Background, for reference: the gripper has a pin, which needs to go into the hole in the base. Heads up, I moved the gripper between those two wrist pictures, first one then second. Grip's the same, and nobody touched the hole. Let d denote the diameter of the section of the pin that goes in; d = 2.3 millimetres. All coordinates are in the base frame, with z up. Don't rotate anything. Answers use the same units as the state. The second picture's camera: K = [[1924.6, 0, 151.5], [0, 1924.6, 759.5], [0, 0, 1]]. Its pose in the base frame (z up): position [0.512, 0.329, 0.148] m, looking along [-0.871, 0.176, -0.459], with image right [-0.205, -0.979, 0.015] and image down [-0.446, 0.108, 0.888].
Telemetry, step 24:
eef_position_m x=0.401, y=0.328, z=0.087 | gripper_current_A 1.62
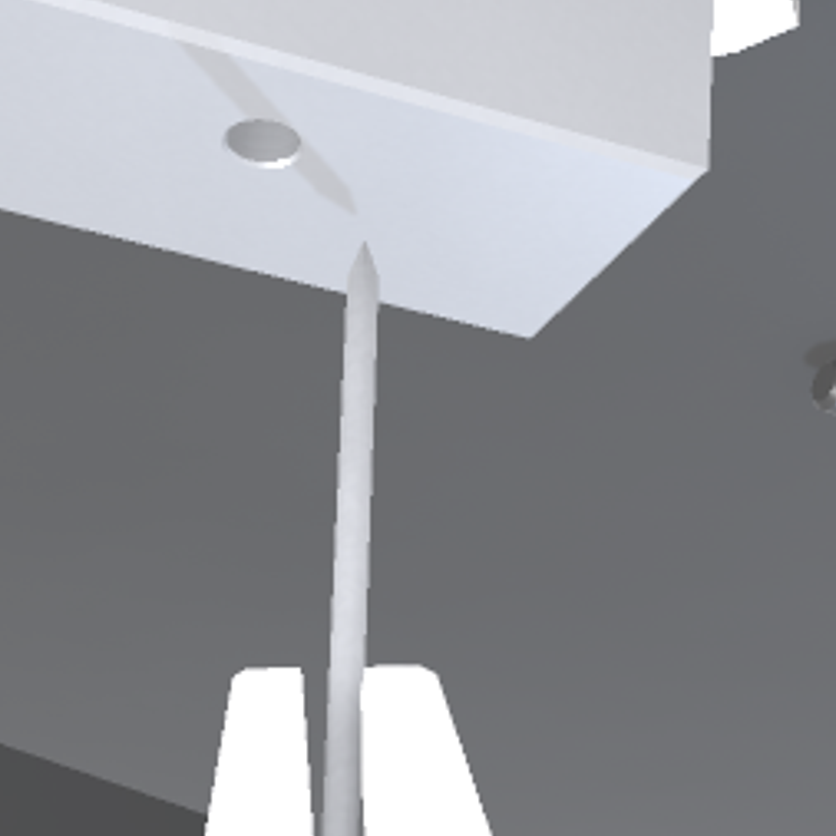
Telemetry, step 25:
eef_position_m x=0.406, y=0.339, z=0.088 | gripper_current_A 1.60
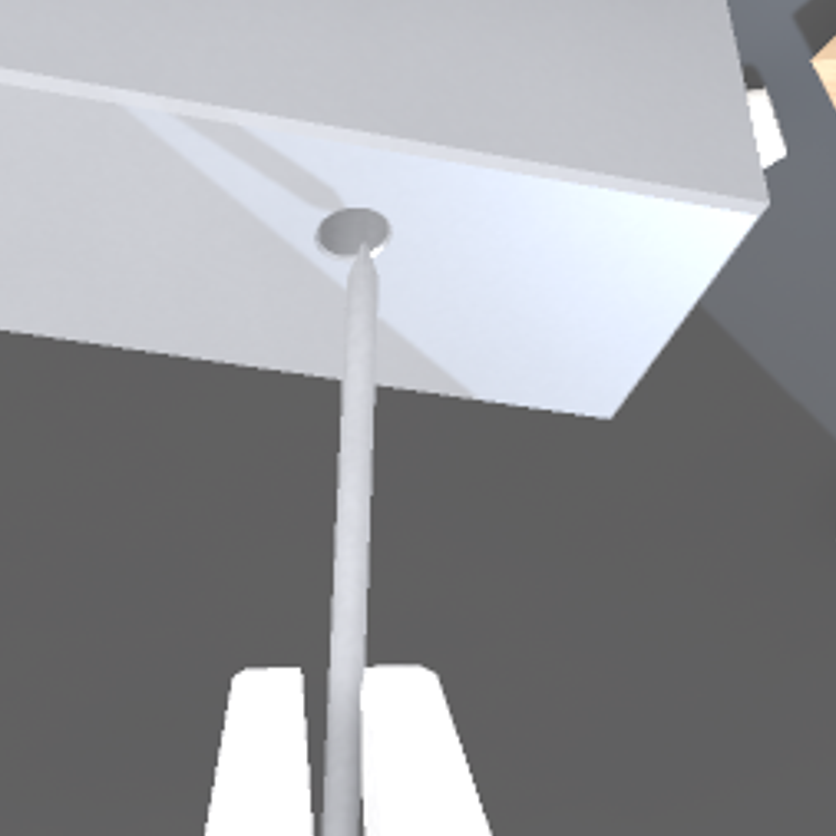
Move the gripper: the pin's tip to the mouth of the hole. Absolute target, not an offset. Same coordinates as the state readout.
x=0.405, y=0.340, z=0.086
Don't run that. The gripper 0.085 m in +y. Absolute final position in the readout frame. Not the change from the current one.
x=0.406, y=0.424, z=0.088
